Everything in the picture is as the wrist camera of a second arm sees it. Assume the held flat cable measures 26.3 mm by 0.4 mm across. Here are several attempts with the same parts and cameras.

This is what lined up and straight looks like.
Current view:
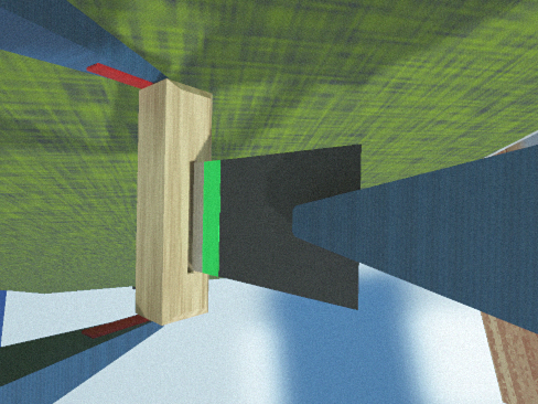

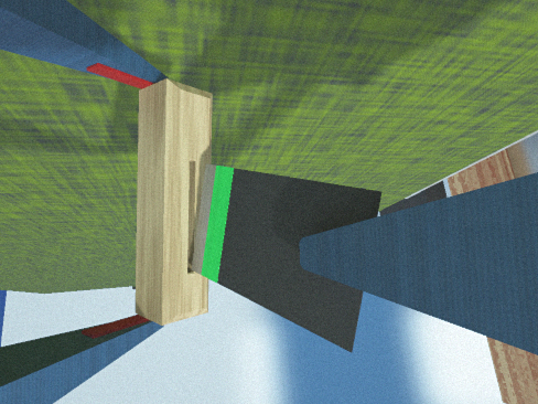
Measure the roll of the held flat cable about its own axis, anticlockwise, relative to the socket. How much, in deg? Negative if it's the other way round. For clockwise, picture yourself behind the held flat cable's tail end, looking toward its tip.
-1
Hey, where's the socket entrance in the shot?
(192,216)
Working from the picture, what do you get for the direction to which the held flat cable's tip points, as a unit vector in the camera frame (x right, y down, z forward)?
[-0.75, -0.18, 0.64]

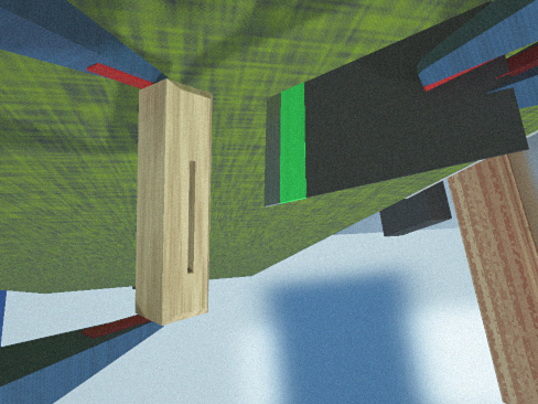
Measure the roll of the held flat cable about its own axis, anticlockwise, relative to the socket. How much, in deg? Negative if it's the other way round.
-15
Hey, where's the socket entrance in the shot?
(192,216)
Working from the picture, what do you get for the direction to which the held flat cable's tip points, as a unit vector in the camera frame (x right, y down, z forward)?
[-0.82, 0.17, 0.55]

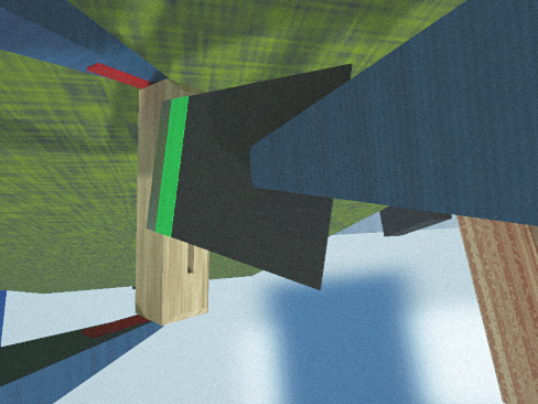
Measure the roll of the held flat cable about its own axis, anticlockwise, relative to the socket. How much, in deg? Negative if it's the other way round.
-3
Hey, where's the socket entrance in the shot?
(192,216)
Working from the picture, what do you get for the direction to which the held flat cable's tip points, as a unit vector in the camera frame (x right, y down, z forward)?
[-0.72, -0.12, 0.68]

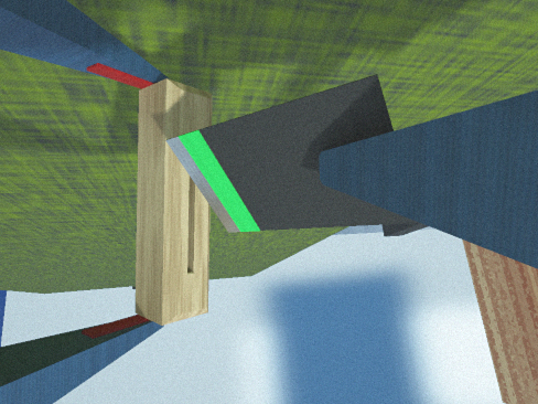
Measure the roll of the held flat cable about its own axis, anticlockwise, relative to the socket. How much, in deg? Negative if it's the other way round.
41
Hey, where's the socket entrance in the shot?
(192,216)
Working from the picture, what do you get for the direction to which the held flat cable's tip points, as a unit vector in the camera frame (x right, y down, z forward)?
[-0.81, 0.08, 0.57]

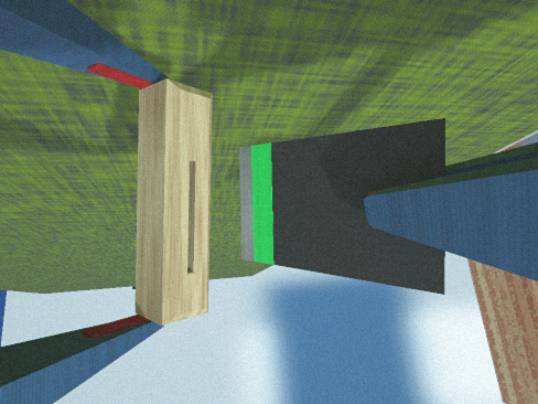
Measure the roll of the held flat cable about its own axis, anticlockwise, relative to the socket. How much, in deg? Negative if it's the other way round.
4
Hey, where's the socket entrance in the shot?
(192,216)
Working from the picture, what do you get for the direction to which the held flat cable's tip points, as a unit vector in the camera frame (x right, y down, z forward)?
[-0.76, -0.02, 0.65]

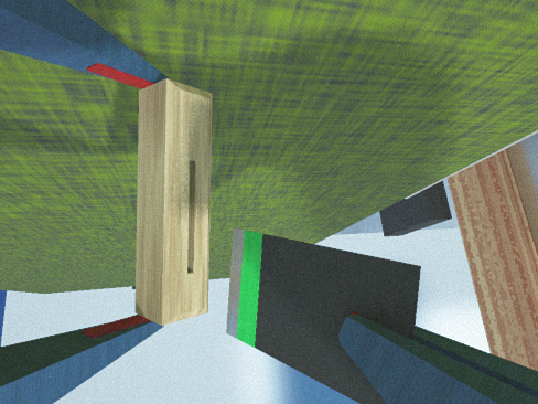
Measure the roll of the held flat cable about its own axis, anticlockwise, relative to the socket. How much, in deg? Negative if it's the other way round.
0
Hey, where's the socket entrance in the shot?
(192,216)
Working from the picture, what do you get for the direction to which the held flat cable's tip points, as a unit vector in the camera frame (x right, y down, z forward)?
[-0.75, -0.09, 0.66]
